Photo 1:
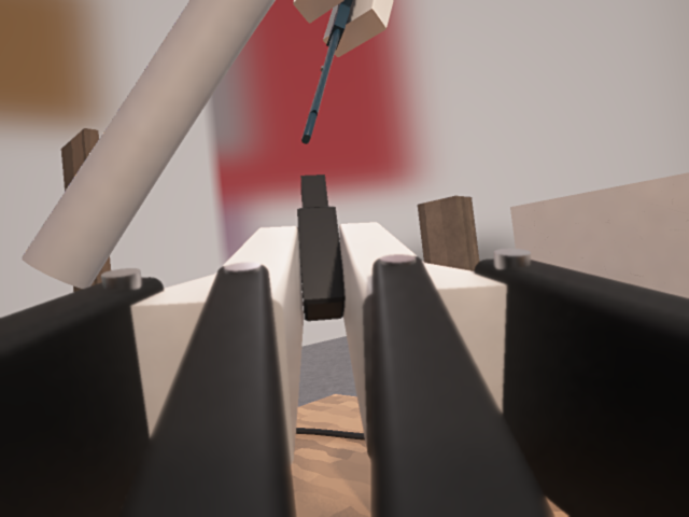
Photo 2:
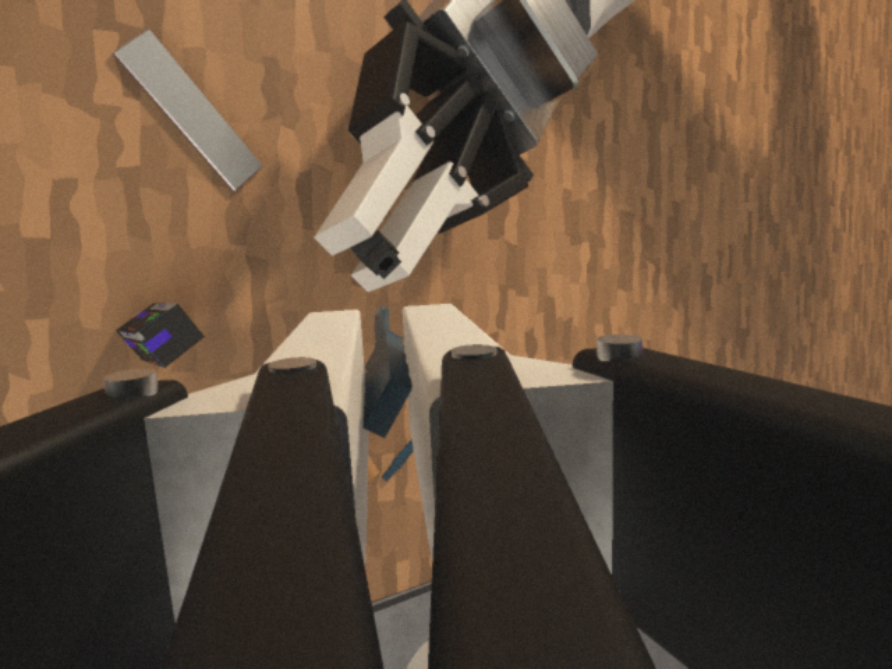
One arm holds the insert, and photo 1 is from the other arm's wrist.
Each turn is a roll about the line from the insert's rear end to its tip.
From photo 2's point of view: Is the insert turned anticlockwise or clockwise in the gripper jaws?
clockwise

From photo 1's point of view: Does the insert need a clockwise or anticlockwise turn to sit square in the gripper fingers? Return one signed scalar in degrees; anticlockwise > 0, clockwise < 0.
-32

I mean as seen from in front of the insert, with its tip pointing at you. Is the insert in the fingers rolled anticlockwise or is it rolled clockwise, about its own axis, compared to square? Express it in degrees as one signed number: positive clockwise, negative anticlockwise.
-32
